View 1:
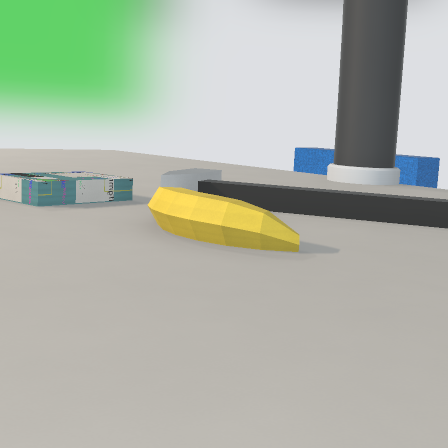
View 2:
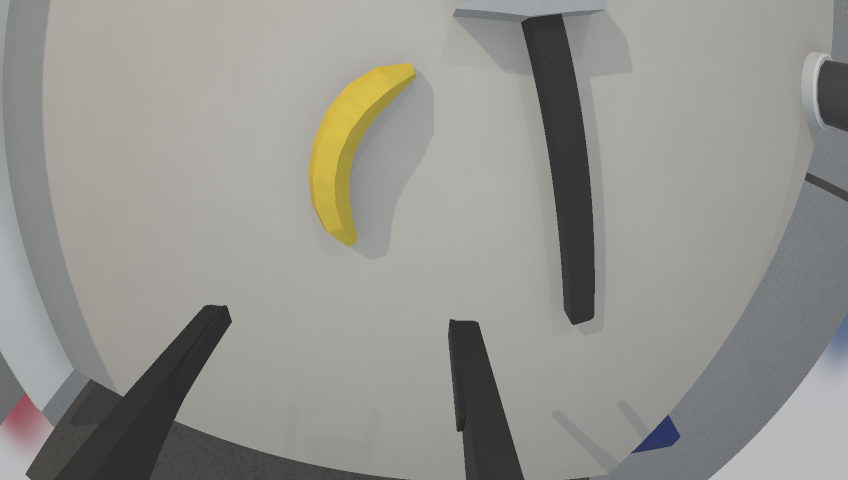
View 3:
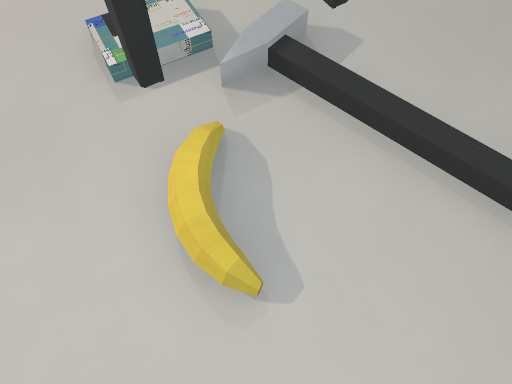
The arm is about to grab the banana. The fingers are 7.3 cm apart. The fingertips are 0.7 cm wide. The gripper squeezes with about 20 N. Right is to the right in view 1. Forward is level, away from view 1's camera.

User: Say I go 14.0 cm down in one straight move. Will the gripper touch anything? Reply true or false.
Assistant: true
